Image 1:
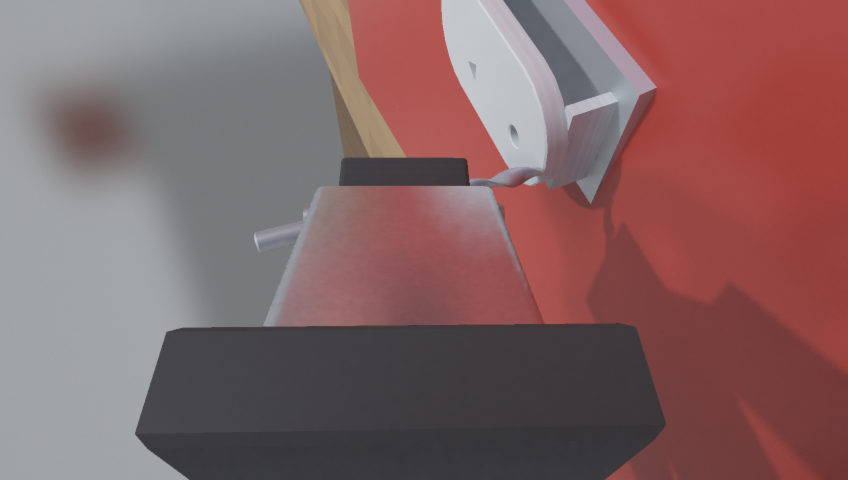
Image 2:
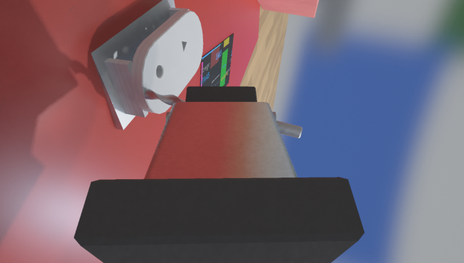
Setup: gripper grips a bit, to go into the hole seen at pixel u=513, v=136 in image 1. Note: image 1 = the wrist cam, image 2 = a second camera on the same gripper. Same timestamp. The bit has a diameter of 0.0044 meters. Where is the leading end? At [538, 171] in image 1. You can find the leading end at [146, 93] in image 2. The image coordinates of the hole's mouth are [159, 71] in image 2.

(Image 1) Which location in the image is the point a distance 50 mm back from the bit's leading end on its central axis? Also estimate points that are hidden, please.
[324, 226]
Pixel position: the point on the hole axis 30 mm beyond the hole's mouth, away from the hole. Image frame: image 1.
[398, 174]
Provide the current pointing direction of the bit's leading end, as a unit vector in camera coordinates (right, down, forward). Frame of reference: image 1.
[0.94, -0.26, 0.23]
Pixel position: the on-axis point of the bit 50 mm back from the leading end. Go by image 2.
[264, 123]
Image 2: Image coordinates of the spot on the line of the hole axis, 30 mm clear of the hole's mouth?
[224, 80]
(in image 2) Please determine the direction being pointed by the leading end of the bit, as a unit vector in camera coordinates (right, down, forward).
[-0.95, -0.25, 0.16]
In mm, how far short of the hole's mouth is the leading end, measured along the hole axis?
0 mm
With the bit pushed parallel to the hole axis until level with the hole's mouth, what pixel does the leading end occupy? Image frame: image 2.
[145, 93]
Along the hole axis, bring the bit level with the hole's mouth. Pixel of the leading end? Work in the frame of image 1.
[539, 170]
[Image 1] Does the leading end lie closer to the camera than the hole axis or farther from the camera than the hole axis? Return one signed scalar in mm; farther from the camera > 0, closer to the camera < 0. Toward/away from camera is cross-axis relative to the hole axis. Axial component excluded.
-9
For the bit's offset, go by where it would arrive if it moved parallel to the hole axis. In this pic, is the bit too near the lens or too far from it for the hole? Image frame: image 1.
Too near
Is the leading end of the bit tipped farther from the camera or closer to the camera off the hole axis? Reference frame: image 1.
farther
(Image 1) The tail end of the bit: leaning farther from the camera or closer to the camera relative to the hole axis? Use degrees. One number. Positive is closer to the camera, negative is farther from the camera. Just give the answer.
5
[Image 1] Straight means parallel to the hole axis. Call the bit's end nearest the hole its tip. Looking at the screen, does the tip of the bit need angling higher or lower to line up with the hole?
Higher
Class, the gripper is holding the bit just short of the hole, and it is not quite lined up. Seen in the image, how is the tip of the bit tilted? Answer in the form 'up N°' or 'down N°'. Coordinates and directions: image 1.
down 4°
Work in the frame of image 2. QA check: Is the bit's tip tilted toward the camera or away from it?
The tip is tilted 5° toward the camera.
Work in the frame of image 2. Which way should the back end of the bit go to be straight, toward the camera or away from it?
Toward the camera, by 5°.
